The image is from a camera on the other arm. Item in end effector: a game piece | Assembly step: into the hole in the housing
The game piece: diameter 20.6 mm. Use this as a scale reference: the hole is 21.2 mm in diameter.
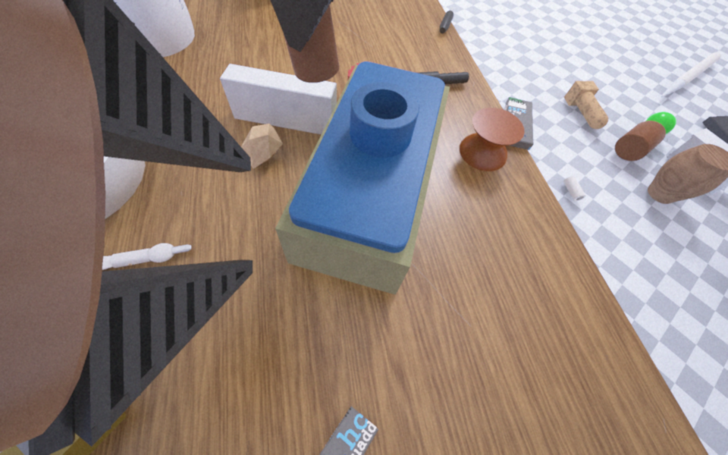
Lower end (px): [317, 70]
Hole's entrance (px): [385, 103]
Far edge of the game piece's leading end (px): [319, 58]
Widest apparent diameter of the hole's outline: 45 px
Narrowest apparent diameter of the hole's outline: 30 px
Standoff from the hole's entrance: 9.1 mm
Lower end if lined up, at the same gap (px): [387, 86]
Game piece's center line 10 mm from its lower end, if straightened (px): [315, 48]
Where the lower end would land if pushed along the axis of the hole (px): [318, 87]

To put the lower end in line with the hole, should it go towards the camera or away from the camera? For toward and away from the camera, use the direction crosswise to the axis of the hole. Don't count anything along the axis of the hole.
Towards

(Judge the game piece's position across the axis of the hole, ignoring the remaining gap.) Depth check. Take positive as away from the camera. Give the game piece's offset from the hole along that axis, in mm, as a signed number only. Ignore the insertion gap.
+8.5
